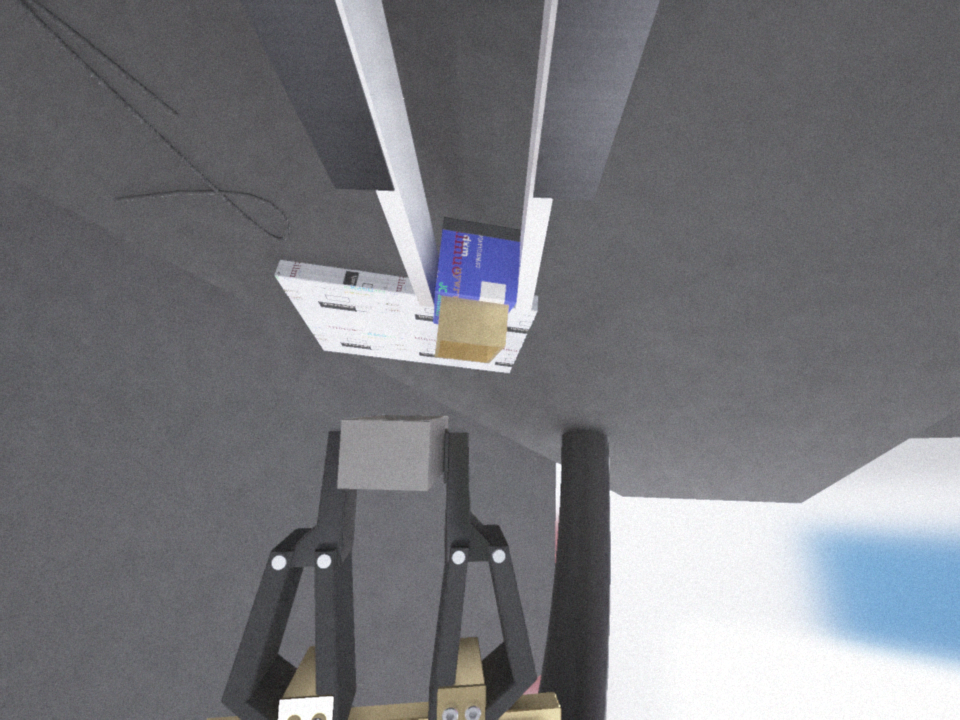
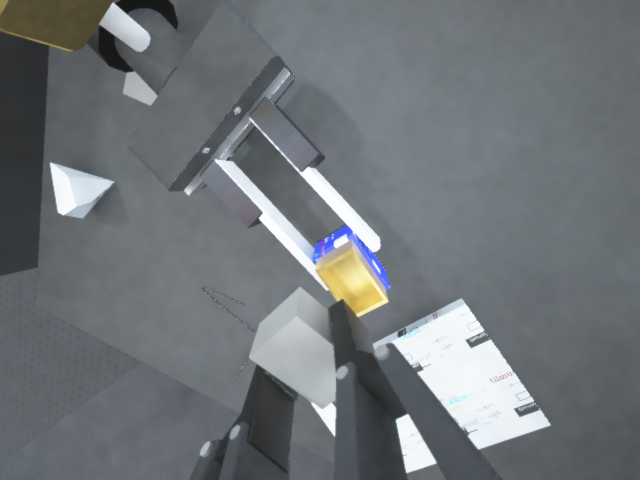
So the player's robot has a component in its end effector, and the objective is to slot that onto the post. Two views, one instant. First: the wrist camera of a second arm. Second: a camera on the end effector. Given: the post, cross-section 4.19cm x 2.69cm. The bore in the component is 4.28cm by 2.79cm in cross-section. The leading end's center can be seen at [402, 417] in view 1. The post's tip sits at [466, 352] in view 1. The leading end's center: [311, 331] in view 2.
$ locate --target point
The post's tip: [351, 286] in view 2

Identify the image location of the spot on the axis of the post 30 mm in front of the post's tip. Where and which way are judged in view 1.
[459, 421]
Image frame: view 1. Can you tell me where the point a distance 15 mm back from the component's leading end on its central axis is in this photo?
[400, 455]
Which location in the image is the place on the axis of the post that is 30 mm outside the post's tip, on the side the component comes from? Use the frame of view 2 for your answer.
[352, 316]
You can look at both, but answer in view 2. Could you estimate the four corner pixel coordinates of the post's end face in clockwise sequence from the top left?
[314, 270], [351, 248], [388, 301], [351, 320]
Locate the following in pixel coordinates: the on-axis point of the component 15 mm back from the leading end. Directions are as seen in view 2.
[310, 352]
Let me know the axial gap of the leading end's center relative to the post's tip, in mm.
30 mm
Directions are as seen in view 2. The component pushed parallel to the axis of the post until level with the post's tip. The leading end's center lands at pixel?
[317, 299]
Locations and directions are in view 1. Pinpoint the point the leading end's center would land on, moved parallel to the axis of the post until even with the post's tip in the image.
[411, 344]
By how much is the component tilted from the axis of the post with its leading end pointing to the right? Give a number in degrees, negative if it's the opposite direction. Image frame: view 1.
-4
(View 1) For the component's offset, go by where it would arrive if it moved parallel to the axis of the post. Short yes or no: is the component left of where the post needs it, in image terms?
Yes
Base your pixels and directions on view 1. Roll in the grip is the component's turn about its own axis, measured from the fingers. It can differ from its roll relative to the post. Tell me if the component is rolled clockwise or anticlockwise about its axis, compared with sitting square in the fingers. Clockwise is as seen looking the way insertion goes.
Anticlockwise
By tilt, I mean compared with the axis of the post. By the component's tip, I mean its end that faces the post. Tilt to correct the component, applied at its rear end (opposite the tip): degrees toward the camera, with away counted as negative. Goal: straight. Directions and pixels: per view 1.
4°
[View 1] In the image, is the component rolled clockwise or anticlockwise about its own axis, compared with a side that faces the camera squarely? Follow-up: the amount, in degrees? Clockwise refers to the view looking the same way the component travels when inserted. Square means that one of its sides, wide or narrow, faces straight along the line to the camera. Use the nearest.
Anticlockwise, 14 degrees
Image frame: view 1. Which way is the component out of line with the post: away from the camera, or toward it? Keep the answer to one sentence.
It is out of line toward the camera.
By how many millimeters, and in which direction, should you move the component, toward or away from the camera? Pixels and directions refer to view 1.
3 mm away from the camera
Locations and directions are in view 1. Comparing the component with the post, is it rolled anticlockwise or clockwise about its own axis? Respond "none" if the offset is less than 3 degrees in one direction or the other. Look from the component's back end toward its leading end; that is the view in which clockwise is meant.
Anticlockwise
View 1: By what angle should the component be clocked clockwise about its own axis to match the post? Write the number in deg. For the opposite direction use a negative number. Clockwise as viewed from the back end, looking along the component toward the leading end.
11
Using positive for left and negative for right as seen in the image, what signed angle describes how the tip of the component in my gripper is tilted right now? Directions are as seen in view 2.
6°
